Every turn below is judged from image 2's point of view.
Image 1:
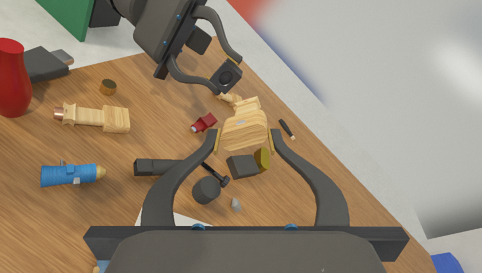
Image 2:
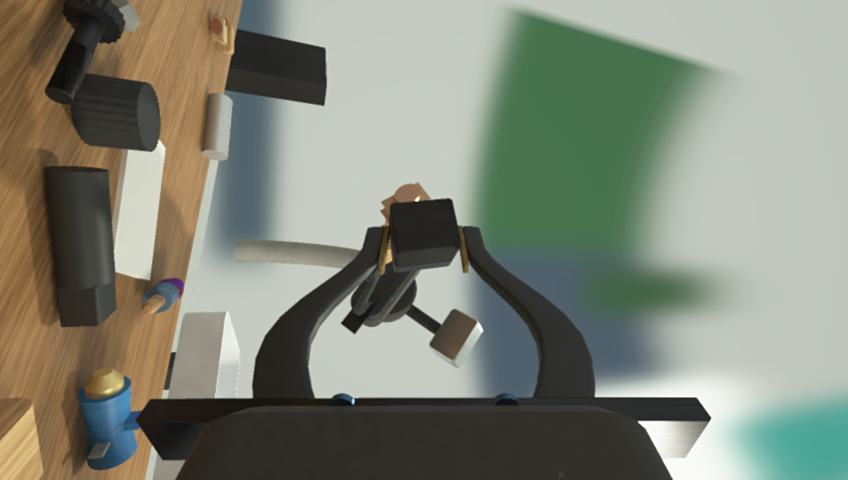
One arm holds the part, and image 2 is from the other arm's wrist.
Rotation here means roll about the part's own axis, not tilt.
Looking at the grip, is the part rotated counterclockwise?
No
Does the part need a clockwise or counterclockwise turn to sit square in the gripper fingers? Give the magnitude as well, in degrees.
19.4 degrees counterclockwise
